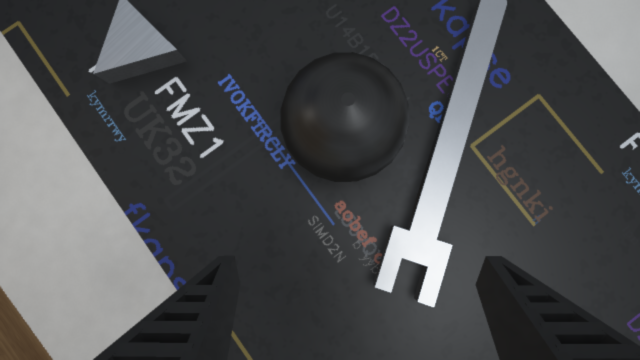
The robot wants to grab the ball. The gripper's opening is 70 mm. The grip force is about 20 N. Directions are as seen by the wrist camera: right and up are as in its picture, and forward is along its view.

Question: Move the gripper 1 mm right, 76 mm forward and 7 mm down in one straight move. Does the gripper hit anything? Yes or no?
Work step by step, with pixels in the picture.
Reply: Path of the gripper's tip: (358, 270) to (343, 246)
Height above the table: 109 mm to 33 mm
Nothing is in the way.
Answer: No
